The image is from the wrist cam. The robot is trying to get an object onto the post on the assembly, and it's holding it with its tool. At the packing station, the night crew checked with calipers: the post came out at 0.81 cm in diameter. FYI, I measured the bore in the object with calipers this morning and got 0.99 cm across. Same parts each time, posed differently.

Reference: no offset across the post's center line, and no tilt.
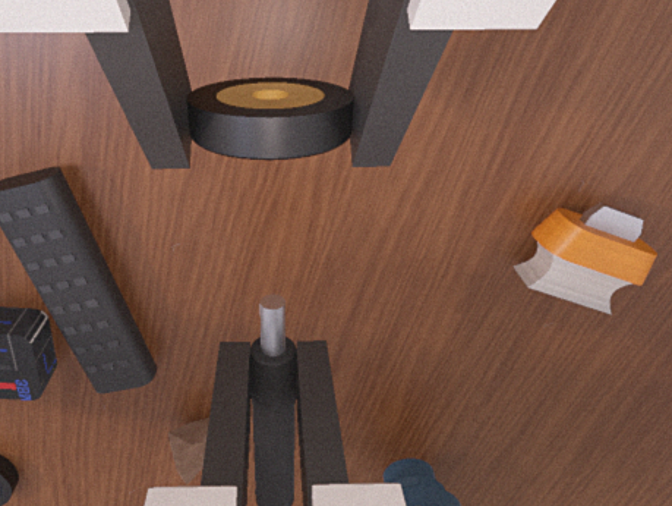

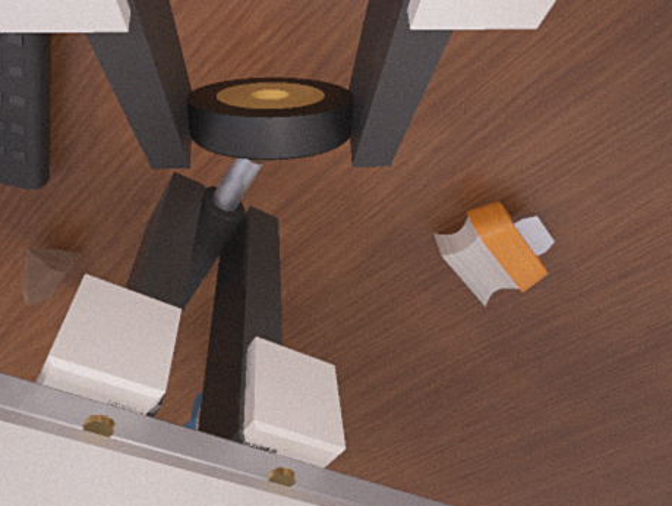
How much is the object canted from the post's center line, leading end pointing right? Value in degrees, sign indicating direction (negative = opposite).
31

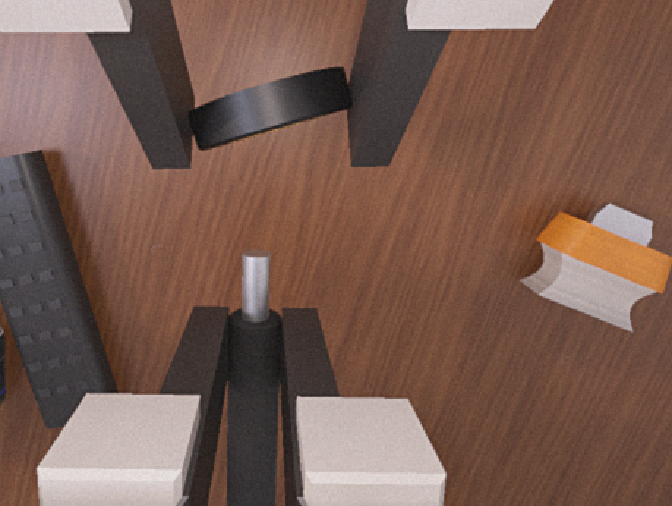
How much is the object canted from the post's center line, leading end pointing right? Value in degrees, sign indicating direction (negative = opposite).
18

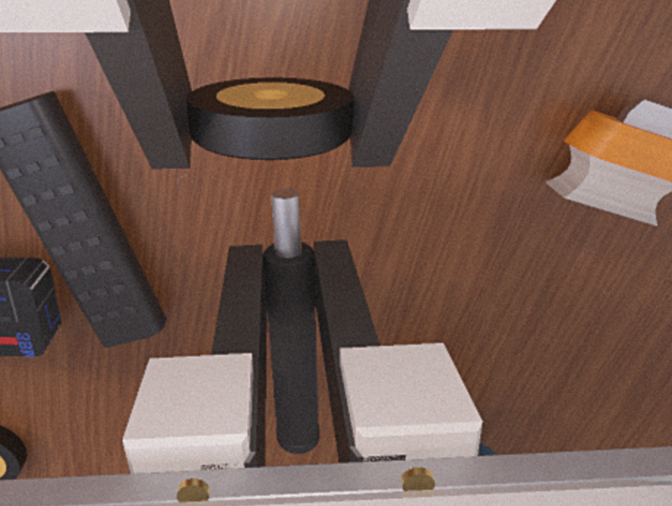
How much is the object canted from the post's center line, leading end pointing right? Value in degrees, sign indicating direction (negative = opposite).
-3

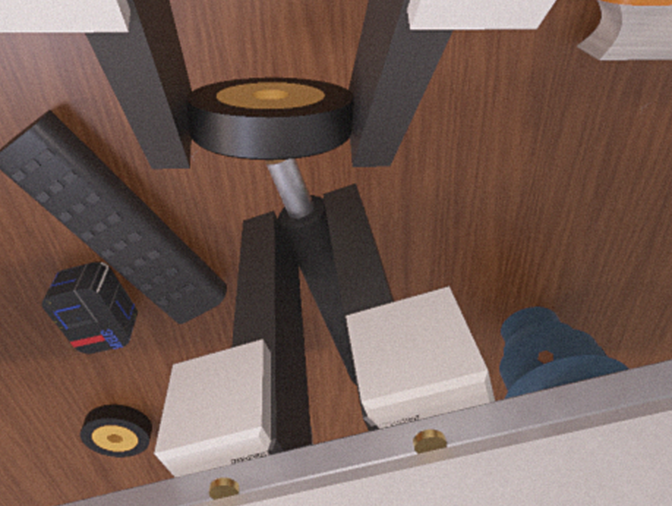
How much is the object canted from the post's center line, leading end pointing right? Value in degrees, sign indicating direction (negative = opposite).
-21
